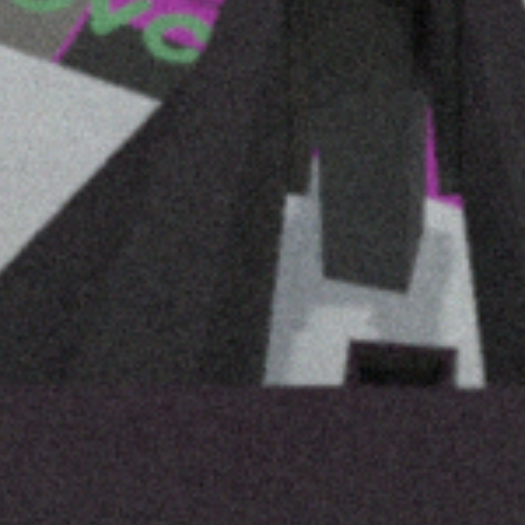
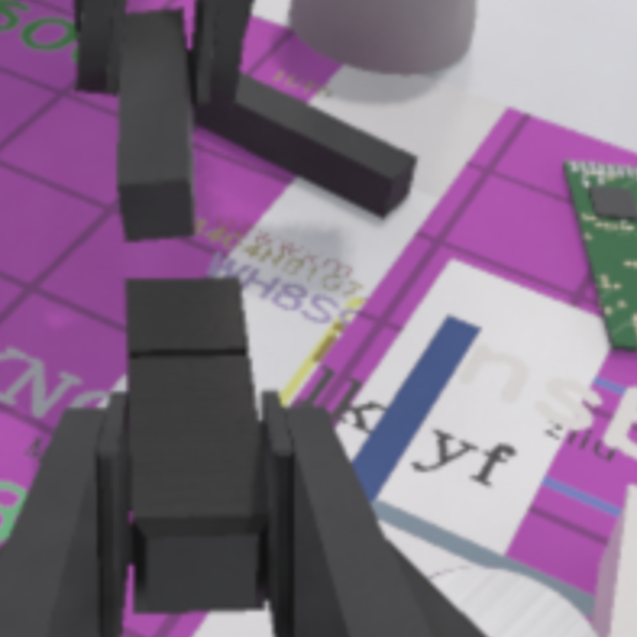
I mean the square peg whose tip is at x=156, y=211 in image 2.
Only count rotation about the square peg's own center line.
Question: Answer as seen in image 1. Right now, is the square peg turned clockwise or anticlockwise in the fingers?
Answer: Clockwise
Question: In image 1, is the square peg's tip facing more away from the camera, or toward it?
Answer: Away
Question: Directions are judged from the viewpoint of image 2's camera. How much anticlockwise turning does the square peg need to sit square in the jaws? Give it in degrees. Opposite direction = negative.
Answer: -13
